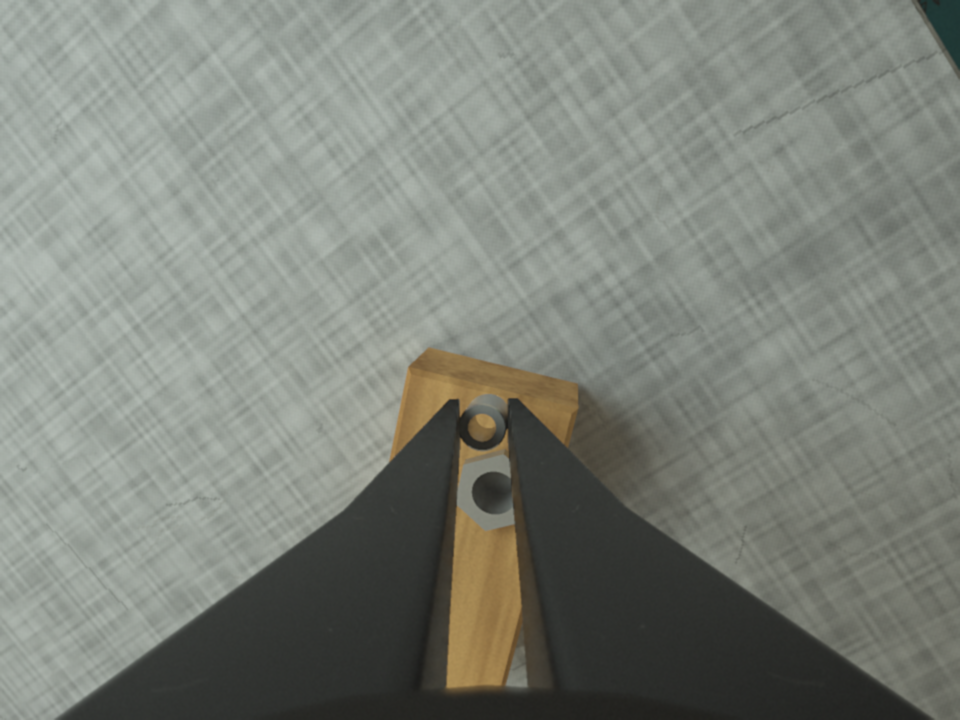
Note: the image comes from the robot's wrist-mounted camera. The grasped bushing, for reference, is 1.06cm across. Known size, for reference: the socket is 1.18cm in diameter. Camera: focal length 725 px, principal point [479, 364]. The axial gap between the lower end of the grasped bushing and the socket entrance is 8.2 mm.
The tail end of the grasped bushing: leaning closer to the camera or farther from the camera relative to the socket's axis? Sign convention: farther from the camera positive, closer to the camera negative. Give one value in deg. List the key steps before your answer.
Tip at [488, 415]
10 mm back along its center line: [484, 422]
If it were straight, that would be at [483, 427]
The difference has a component of 5.4 px closer to the camera
At about 4.21 px/mm, that's 5.4 / 4.21 = 1.3 mm
Its tail end leans asin(1.3 / 10) = 7° that way, so its tip points farther from the camera
Answer: -7
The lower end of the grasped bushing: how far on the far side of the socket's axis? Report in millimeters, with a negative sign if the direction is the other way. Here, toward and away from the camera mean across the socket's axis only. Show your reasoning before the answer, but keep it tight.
Tip at [488, 415], socket at [494, 493]
Gap along the axis ≈ 8.2 mm
Pushed straight in, it lands at [492, 406]
Its miss has a component of 81.0 px closer to the camera
Scale that way ≈ 3.73 px/mm
Offset = 81.0 / 3.73 = 21.7 mm
Answer: -21.7
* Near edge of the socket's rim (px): [501, 472]
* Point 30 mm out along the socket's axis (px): [479, 545]
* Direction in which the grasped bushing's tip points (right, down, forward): [0.10, -0.09, 0.99]
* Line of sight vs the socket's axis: 23°
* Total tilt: 7°
